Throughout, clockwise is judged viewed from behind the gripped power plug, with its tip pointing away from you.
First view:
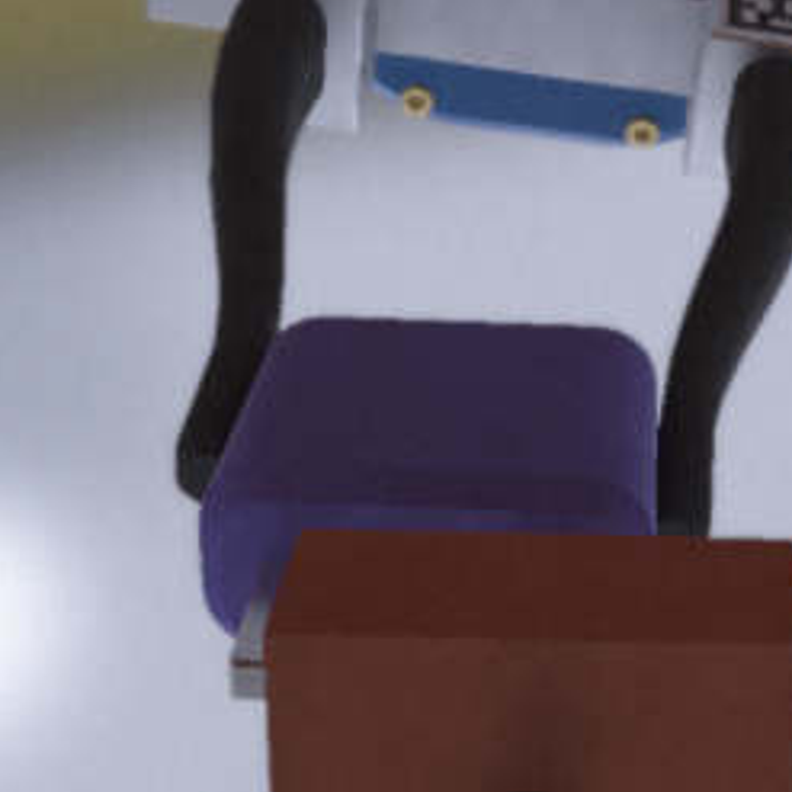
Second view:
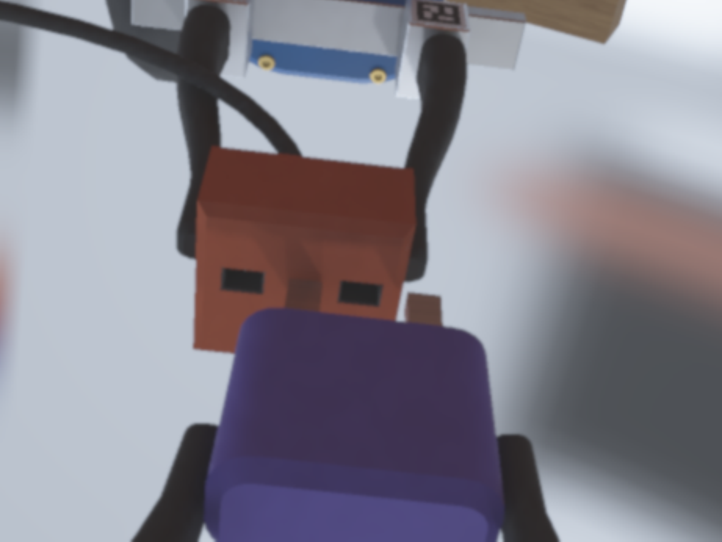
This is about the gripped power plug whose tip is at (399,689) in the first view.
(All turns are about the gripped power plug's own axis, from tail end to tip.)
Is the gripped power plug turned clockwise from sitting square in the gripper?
Yes
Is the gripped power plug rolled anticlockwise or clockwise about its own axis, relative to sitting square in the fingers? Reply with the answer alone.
Clockwise
